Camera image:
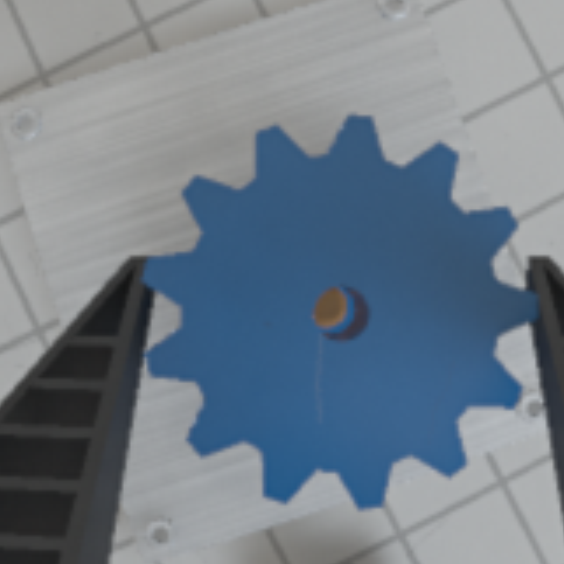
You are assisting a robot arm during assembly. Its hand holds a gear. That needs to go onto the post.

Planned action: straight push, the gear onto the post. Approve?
Yes. It's lined up and straight, so guide it straight on.
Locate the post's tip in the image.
(326, 306)
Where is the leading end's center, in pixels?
(330, 309)
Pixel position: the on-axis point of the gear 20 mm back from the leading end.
(341, 313)
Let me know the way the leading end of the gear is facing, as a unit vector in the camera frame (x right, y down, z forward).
[-0.08, 0.17, 0.98]
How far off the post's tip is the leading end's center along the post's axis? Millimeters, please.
Hard to tell when looking along the axis: roughly 8 to 27 mm. A look from the side would help.
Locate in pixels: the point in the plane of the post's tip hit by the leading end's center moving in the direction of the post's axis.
(325, 306)
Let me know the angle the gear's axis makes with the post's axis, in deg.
1°
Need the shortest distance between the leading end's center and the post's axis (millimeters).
0.1 mm
